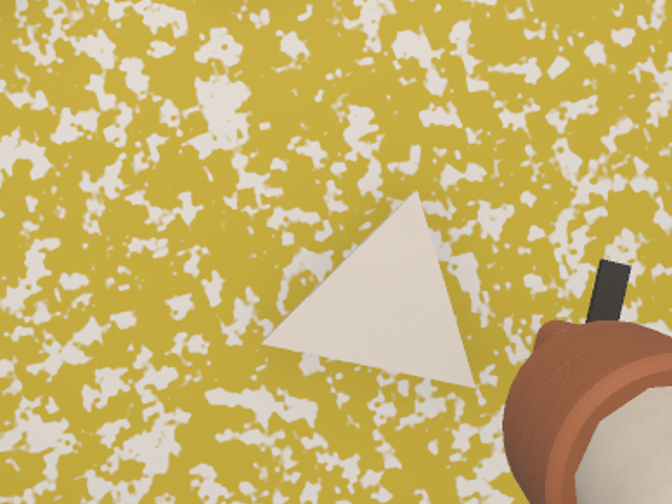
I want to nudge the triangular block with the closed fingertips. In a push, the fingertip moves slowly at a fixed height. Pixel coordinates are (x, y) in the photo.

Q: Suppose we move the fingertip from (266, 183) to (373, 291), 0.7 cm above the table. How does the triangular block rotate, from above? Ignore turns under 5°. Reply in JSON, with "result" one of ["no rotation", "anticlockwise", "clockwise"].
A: {"result": "no rotation"}
